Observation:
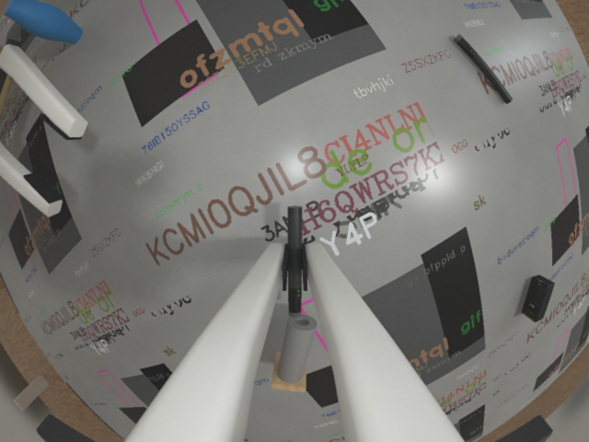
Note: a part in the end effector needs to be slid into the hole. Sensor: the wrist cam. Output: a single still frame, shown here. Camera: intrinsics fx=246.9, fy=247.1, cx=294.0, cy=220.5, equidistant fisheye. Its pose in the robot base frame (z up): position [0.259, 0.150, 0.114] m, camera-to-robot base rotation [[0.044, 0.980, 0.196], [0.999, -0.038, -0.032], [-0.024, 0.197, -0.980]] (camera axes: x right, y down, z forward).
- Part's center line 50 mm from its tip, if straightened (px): (310, 235)
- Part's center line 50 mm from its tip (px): (295, 234)
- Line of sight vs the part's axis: 57.0°
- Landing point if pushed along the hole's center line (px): (293, 319)

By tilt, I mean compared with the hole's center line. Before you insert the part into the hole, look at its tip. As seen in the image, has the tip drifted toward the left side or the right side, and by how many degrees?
The right side, 9.6 degrees

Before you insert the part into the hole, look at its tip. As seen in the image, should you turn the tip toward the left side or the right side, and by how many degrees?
The left side, 9.6 degrees

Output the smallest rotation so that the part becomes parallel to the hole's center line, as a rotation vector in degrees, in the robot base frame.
[0, 0, -10]
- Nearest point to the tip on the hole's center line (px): (303, 316)

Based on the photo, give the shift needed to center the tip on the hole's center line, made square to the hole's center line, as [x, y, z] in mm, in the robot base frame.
[1.1, 5.3, 1.5]
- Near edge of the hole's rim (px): (301, 325)

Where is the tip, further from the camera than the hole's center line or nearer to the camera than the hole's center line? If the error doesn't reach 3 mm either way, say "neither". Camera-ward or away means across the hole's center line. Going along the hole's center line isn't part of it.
neither
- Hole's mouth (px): (302, 321)

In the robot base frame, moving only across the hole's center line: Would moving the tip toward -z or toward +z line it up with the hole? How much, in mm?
+z, 1.5 mm
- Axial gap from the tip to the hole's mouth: 4.0 mm

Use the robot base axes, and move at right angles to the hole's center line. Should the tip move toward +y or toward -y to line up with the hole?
+y
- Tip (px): (294, 313)
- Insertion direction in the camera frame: [-0.17, 0.97, 0.20]

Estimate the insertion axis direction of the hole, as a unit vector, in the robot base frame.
[0.98, -0.21, 0.00]
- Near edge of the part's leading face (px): (294, 317)
